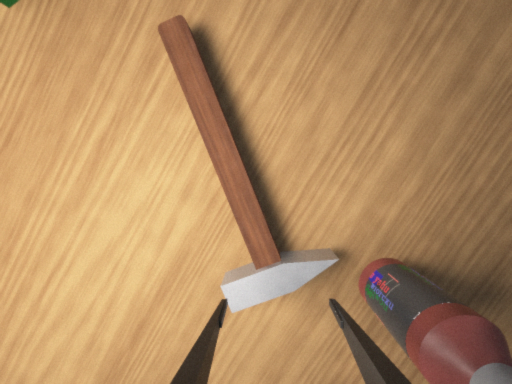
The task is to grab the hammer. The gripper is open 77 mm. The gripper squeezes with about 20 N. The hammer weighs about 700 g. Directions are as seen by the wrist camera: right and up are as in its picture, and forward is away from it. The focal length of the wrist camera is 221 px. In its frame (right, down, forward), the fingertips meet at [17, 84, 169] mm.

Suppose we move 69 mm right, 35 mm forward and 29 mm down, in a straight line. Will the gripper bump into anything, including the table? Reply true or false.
true
